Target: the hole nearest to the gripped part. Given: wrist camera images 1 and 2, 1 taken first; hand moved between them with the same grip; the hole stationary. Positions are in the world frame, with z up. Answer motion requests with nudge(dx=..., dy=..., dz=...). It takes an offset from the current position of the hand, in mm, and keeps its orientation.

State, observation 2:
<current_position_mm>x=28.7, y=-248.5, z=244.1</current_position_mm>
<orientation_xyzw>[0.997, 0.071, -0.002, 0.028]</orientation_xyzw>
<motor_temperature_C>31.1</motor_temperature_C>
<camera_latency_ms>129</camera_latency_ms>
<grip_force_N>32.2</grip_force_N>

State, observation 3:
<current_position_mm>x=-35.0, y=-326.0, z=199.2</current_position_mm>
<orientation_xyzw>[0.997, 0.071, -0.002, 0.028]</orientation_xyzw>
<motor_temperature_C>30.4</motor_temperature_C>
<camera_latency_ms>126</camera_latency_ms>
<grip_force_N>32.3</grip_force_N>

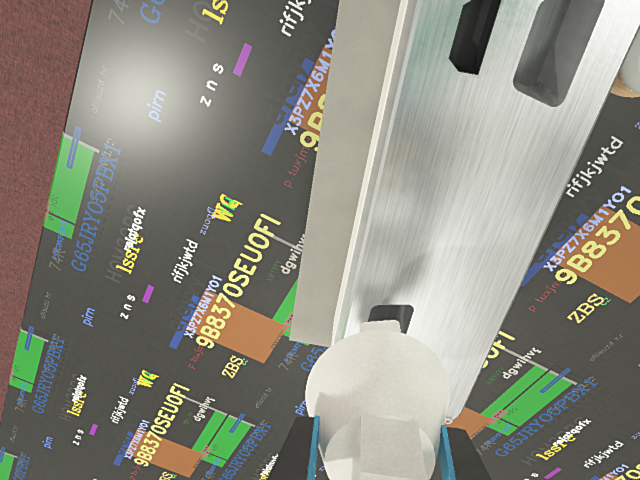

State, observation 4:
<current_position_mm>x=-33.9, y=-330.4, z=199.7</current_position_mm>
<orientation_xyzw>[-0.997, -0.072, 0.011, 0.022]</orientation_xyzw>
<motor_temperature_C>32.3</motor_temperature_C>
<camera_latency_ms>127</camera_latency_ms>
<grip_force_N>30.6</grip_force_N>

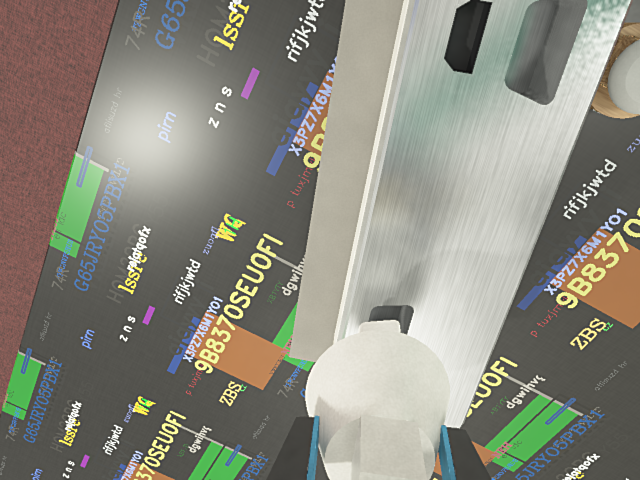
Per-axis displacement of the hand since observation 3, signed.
x=1.1, y=-4.4, z=0.5

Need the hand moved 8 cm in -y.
nudge(dx=0.0, dy=-80.0, dz=0.0)
